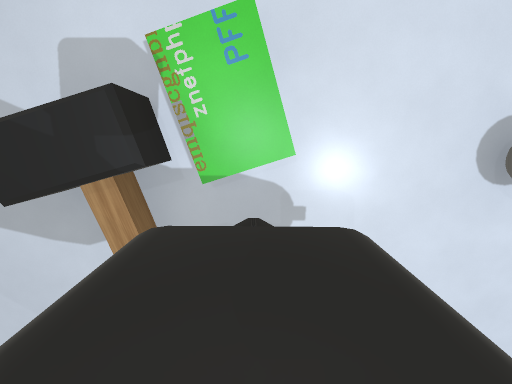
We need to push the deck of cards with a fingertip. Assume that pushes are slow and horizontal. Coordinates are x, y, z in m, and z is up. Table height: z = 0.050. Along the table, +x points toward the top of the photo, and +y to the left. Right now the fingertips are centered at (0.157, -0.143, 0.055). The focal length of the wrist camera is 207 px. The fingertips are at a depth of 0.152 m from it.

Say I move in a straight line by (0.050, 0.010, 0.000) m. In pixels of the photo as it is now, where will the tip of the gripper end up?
(238, 152)

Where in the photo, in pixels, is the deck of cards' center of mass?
(227, 101)

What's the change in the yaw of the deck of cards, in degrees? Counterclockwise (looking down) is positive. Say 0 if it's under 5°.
0
